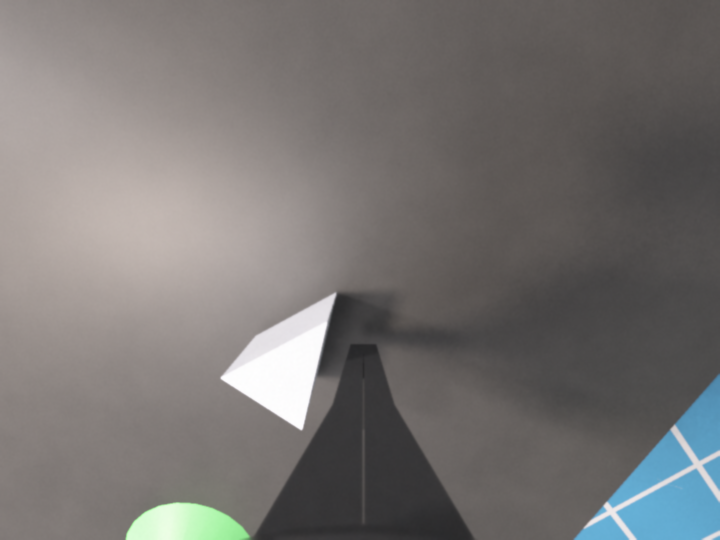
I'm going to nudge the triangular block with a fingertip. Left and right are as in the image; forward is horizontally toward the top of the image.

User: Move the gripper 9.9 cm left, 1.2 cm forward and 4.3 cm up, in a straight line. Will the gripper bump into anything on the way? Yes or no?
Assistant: Yes
